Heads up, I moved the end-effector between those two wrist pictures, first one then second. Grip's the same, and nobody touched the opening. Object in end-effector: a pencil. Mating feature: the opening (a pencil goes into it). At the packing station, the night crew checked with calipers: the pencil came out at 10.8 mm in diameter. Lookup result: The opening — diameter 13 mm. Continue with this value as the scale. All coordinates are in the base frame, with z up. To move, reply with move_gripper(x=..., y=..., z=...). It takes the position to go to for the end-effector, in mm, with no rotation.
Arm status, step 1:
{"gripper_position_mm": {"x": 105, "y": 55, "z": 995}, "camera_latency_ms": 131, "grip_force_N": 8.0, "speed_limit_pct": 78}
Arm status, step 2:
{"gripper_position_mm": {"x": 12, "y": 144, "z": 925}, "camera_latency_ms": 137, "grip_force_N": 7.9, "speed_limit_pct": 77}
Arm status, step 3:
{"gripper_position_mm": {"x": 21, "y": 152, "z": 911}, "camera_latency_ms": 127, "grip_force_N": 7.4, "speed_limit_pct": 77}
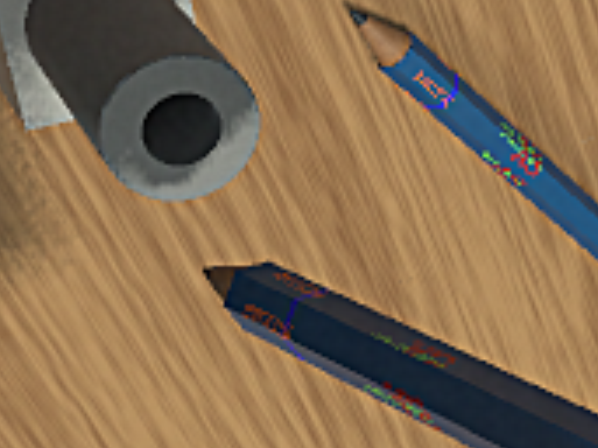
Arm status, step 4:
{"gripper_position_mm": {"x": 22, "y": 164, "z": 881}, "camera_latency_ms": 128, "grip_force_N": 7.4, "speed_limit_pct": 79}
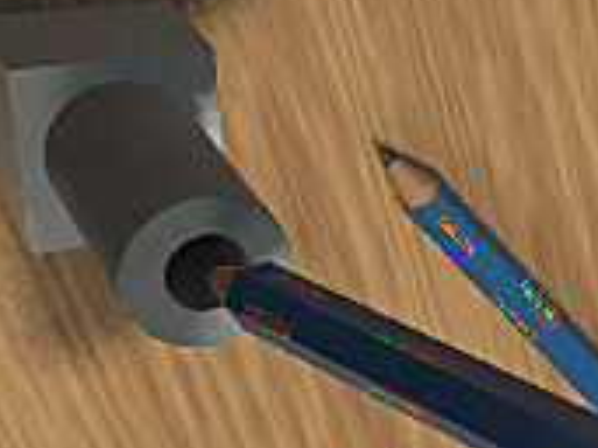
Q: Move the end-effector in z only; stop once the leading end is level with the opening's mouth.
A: move_gripper(x=22, y=164, z=881)

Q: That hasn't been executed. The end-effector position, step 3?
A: {"x": 21, "y": 152, "z": 911}
